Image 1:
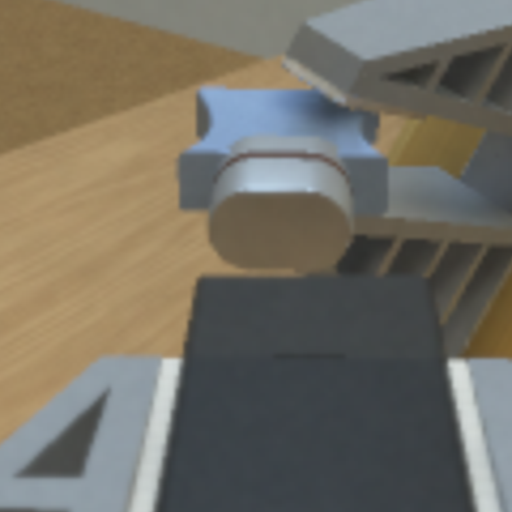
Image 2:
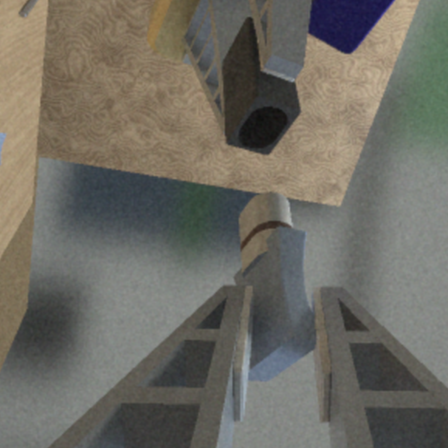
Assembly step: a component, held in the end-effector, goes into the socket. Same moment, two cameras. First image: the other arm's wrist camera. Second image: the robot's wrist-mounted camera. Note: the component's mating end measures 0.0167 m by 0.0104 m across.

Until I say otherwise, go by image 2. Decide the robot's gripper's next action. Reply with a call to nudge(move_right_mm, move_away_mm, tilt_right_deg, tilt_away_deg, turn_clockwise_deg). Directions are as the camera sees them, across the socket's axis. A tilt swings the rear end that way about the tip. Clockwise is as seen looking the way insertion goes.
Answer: nudge(2.2, -3.1, 0, 0, 1)
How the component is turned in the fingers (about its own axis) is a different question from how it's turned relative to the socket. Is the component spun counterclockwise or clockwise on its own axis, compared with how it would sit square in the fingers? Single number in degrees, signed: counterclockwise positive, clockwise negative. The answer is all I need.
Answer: -28
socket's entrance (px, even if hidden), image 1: (313, 349)
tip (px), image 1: (279, 231)
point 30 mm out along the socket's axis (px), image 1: (312, 218)
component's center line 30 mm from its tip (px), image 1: (286, 138)
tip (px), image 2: (263, 209)
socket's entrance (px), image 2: (262, 128)
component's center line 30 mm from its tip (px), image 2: (274, 319)
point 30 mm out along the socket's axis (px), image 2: (271, 211)
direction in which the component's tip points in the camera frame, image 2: [-0.11, -0.75, 0.65]
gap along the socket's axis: 26.9 mm
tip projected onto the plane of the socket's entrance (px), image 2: (255, 136)
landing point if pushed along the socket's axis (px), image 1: (272, 351)
